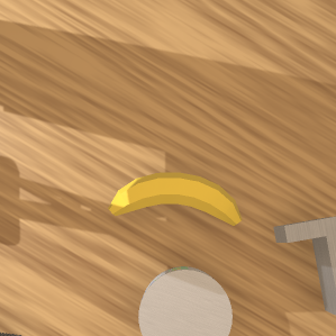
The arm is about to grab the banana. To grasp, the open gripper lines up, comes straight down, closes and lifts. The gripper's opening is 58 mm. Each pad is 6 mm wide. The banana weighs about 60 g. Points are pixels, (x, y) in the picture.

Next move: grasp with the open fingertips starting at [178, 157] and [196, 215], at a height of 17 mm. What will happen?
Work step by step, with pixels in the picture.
Way in: clear.
The fingers overlap it by 10 mm from their tips.
They meet a corner or a slope.
That's too steep for friction to hold.
Answer: It slips out of the fingers as they lift.
